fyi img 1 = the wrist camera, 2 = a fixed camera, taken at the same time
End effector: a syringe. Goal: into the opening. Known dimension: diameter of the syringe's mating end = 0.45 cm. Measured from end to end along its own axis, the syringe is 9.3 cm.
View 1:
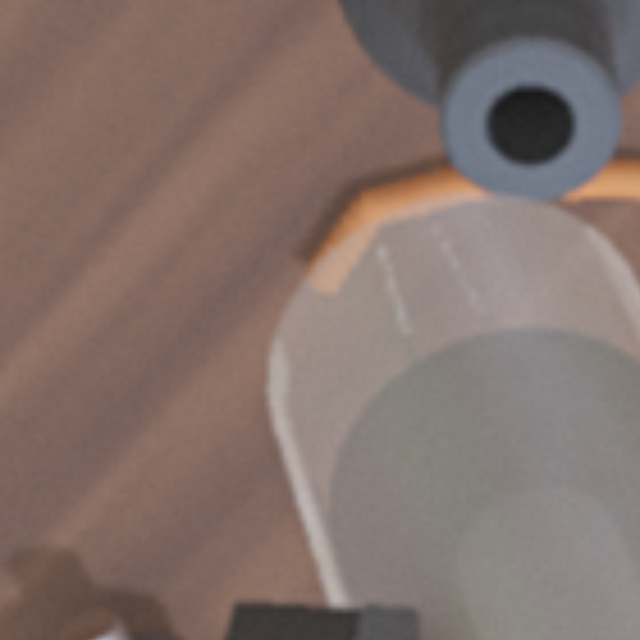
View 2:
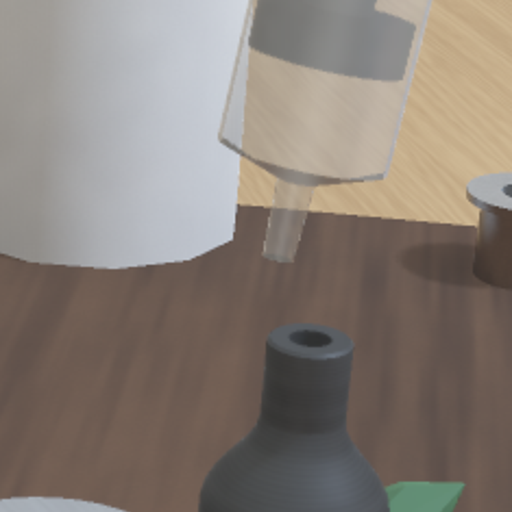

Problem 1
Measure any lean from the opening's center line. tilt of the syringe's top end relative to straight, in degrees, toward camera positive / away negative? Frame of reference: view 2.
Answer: -8°
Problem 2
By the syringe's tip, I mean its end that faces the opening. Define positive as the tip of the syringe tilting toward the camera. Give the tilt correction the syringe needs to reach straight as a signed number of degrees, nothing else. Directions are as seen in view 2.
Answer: -8
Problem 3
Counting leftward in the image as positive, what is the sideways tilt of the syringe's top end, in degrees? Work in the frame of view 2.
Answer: -8°
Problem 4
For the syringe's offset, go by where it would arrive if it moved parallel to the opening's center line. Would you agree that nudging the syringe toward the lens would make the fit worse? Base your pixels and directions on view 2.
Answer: Yes
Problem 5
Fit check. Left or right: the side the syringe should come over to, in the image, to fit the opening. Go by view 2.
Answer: Right
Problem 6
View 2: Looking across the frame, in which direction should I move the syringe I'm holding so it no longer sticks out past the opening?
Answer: To the right.
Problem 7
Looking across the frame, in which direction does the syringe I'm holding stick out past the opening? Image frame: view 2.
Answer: To the left.
